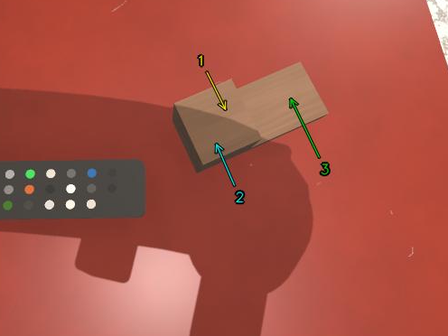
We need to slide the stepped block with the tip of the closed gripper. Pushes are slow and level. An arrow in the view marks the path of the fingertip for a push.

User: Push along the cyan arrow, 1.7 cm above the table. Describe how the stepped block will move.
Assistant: It slides, and turns clockwise by about 20° (seen from above).
